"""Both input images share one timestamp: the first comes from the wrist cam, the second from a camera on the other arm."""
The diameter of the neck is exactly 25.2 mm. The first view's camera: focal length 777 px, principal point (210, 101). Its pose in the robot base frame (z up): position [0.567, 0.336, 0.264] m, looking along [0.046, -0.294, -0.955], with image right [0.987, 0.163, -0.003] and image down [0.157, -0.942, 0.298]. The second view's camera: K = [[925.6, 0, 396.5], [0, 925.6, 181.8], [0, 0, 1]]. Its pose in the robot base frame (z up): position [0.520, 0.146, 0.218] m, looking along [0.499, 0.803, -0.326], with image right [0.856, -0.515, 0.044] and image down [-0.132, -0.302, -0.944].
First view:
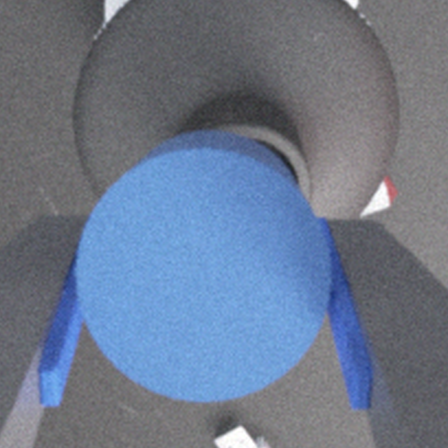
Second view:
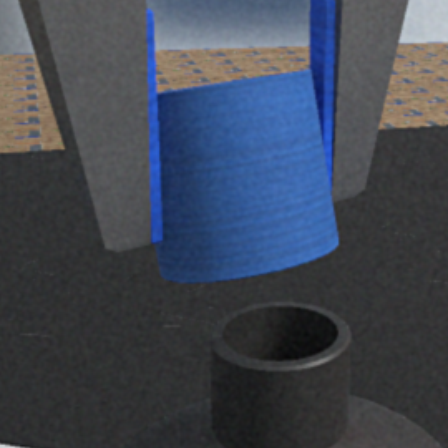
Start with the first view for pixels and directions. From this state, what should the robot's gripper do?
Tilt the gripped cap's rear end 15° away from the camera, pivoting on its leading end. Shift the gripped cap 5.4 mm right and 1.2 mm away from the camera. Then guide it straight on.
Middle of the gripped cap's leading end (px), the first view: (210, 226)
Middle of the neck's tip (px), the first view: (241, 191)
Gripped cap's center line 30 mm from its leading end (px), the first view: (203, 275)
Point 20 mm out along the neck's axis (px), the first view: (246, 245)
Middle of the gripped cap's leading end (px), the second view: (251, 257)
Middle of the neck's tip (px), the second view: (280, 332)
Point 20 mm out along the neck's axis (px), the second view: (281, 228)
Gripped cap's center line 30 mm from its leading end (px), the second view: (220, 83)
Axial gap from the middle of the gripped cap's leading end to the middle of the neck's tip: 15.5 mm
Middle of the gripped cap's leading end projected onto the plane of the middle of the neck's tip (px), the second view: (251, 338)
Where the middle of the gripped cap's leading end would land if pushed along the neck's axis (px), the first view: (210, 186)

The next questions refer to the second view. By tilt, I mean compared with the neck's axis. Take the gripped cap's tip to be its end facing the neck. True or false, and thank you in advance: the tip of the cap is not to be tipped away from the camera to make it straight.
False

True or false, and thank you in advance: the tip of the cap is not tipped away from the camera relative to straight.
True
